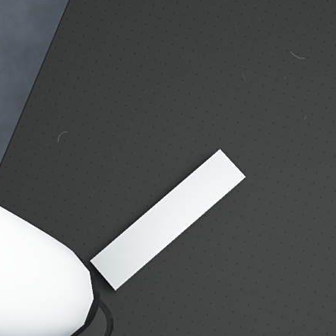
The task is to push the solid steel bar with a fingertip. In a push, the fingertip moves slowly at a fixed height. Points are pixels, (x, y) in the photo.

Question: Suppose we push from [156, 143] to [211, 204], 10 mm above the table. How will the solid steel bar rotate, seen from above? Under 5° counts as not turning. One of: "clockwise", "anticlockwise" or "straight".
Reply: clockwise
